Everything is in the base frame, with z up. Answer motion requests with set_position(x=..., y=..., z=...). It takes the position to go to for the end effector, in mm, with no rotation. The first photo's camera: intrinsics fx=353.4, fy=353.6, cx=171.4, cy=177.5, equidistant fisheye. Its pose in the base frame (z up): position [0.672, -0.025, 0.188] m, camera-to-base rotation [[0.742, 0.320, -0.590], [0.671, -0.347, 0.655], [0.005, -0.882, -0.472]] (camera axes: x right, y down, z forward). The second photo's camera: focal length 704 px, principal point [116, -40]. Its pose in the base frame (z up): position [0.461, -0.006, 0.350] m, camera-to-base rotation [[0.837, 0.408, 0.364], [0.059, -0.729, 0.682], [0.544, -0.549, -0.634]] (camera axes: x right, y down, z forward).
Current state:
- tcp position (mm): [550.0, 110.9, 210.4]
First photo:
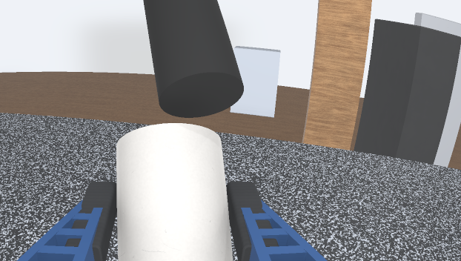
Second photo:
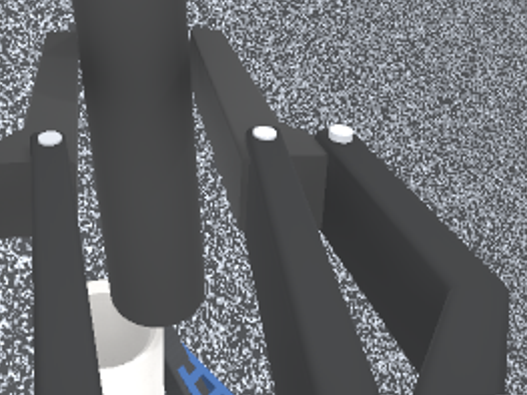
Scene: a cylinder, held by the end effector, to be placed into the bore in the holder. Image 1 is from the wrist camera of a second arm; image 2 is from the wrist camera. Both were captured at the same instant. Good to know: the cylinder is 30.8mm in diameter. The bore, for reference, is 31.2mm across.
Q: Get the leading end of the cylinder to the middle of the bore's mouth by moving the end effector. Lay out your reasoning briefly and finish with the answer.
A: Now at [550.0, 110.9, 210.4]
Move by [-8.1, -8.4, -19.0]
x: 550.0 - 8.1 = 541.9
y: 110.9 - 8.4 = 102.5
z: 210.4 - 19.0 = 191.4
Answer: set_position(x=541.9, y=102.5, z=191.4)
